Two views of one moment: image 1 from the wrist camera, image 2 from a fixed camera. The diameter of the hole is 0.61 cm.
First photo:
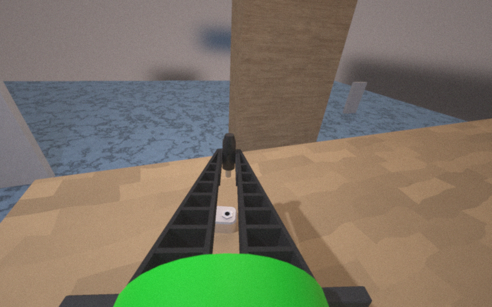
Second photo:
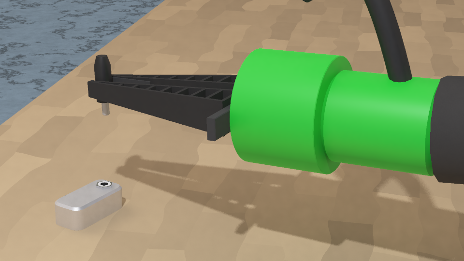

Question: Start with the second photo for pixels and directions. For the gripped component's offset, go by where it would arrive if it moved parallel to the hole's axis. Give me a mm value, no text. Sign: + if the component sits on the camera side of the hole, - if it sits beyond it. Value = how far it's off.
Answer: 2.0

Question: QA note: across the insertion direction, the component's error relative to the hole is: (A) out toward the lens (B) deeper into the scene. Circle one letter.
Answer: A

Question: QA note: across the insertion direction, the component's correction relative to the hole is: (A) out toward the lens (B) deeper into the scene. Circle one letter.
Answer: B

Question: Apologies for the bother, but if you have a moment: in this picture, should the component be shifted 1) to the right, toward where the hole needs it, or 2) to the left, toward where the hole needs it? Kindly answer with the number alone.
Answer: 2

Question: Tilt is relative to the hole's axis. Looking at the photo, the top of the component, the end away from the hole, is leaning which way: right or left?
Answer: left

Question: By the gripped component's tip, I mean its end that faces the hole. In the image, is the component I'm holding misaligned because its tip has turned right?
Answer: Yes

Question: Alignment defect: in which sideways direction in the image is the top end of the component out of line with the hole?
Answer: Left
